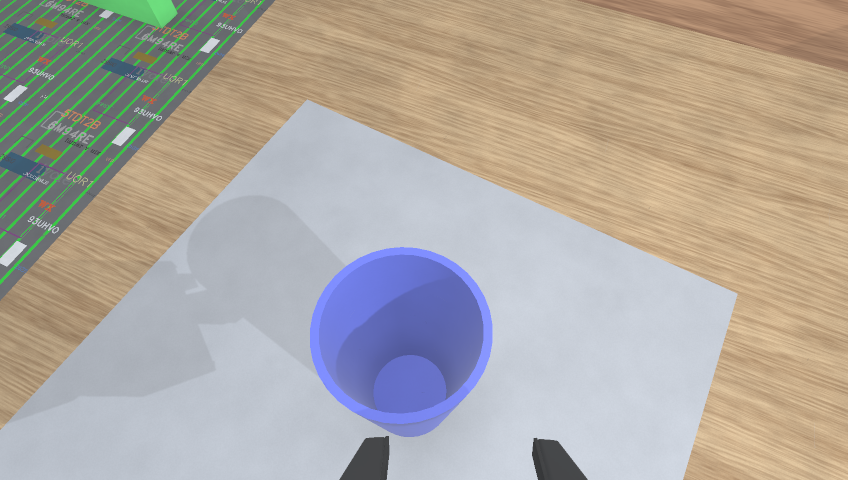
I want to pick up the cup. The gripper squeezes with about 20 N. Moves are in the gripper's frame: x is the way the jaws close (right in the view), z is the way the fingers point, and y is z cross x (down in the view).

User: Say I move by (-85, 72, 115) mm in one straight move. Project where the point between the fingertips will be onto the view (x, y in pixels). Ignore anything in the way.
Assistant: (296, 392)

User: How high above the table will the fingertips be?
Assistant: 8 mm

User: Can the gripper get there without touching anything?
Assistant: No.
